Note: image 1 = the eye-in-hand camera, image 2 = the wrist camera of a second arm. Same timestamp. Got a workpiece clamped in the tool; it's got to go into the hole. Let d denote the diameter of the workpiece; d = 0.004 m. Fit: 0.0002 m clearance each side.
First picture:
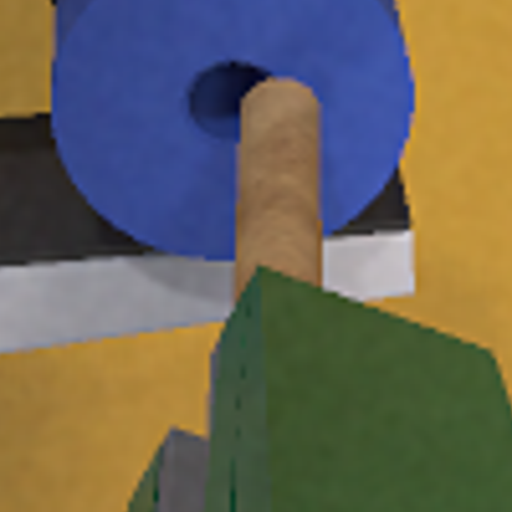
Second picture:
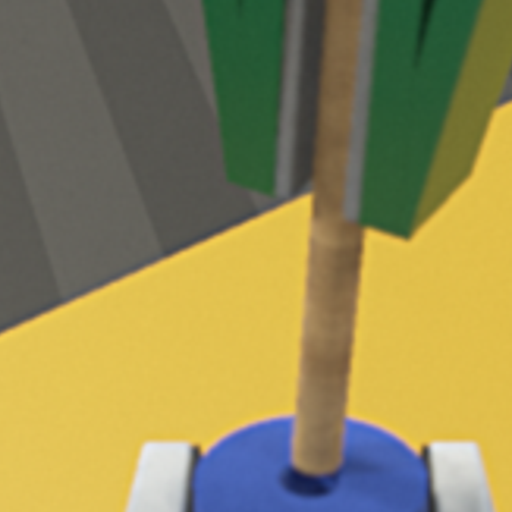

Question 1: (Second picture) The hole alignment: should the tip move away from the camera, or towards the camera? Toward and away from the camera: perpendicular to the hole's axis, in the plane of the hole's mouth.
Towards

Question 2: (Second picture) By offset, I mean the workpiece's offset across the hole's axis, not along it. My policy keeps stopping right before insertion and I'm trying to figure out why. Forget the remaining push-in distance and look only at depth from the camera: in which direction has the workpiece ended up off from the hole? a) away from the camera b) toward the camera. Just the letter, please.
a

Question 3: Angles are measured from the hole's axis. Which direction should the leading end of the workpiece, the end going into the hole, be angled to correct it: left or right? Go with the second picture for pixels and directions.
right

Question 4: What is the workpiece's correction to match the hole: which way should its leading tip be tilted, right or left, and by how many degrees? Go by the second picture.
Right, 4 degrees

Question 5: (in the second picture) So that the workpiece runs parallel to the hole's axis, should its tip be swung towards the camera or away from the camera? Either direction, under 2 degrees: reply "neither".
Towards

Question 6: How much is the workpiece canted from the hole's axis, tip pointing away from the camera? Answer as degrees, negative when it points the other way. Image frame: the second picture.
4
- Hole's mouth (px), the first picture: (233, 105)
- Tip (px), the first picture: (280, 112)
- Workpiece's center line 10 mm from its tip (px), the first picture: (278, 227)
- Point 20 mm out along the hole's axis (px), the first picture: (252, 322)
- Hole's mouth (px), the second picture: (310, 478)
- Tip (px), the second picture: (316, 457)
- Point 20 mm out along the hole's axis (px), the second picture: (311, 246)
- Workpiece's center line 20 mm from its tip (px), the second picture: (336, 237)
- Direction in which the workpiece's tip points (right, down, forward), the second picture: [-0.07, 0.73, 0.68]
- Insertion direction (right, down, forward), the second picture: [0.00, 0.78, 0.63]
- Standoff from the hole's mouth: 0.3 mm
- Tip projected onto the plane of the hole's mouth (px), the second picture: (316, 461)
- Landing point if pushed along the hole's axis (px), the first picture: (280, 109)

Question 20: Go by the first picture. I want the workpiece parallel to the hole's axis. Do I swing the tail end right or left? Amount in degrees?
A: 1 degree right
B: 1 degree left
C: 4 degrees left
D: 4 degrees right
D

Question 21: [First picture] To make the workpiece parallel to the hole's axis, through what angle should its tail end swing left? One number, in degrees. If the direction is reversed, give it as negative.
-4

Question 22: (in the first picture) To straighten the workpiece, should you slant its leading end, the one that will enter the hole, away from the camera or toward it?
away

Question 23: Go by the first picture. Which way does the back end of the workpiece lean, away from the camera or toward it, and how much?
Away from the camera, 4 degrees.
